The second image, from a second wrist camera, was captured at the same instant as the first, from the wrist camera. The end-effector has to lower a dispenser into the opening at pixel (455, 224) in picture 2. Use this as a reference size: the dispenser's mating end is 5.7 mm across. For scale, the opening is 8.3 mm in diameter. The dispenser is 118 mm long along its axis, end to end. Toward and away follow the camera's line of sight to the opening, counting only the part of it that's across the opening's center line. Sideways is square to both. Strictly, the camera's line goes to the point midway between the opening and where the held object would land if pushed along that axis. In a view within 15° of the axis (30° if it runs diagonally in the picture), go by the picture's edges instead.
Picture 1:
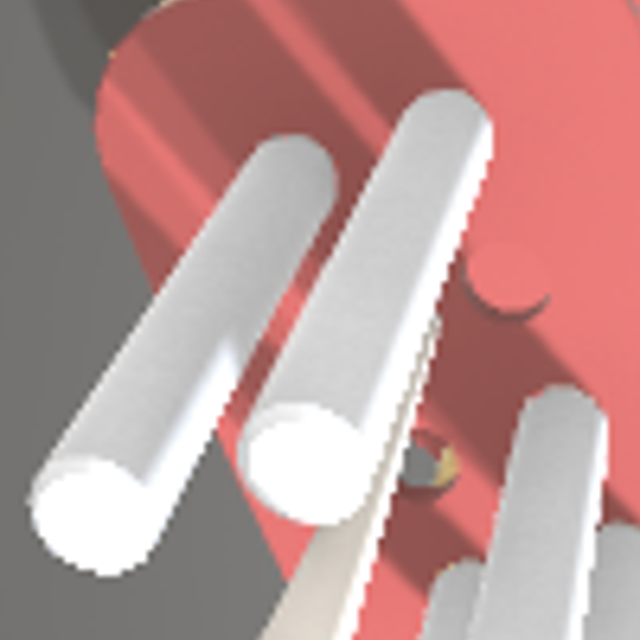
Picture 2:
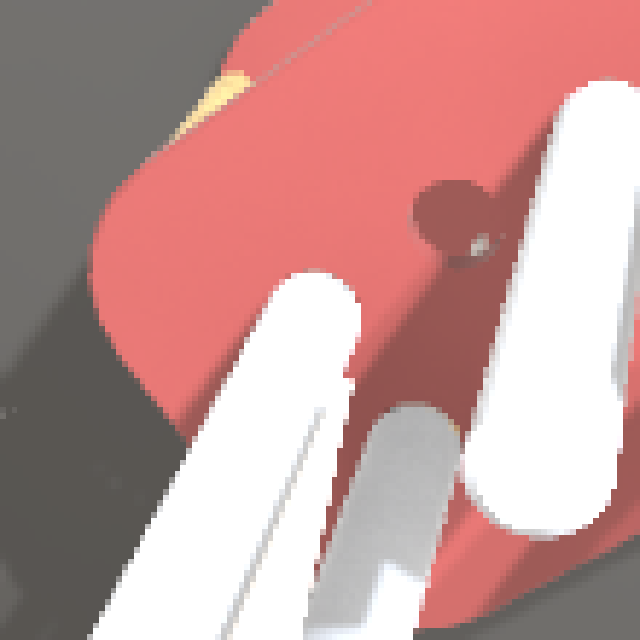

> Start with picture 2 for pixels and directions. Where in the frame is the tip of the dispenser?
x=344, y=384

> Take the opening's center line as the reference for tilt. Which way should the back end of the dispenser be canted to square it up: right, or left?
It should be canted left.

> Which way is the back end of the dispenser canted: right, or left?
It's canted right.

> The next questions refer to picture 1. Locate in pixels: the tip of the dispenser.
x=434, y=320

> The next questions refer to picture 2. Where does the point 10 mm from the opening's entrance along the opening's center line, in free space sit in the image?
x=440, y=266

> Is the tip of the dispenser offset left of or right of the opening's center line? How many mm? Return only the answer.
4 mm left

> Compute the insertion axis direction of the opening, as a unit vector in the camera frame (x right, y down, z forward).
[0.26, -0.42, 0.87]

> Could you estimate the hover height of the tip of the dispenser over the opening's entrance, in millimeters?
24

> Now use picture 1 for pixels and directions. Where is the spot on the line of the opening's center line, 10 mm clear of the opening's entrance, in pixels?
x=493, y=328

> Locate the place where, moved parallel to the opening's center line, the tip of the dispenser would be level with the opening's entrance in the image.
x=473, y=213

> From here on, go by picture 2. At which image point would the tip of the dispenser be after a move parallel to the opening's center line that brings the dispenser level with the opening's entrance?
x=390, y=272

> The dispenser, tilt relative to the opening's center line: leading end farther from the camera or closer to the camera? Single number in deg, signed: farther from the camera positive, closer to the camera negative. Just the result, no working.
-1

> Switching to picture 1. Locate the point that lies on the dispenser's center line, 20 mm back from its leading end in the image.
x=386, y=438

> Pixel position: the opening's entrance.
x=506, y=283

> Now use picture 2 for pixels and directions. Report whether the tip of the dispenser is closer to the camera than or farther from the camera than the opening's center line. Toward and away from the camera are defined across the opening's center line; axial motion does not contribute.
farther

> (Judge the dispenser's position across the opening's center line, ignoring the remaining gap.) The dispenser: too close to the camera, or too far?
Too far
